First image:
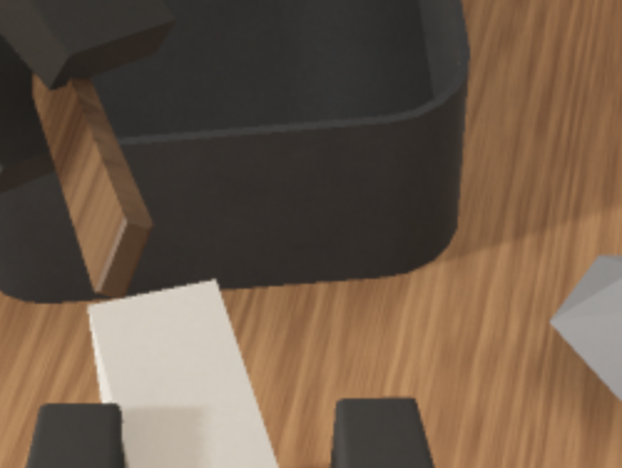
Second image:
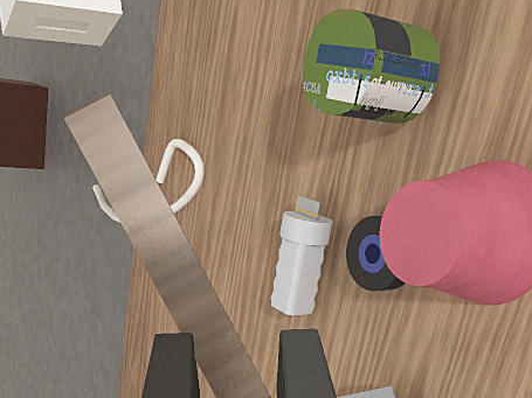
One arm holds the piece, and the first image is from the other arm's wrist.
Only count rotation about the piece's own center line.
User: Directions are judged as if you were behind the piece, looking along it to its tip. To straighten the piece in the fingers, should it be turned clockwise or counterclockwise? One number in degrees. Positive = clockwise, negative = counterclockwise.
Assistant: -3.7
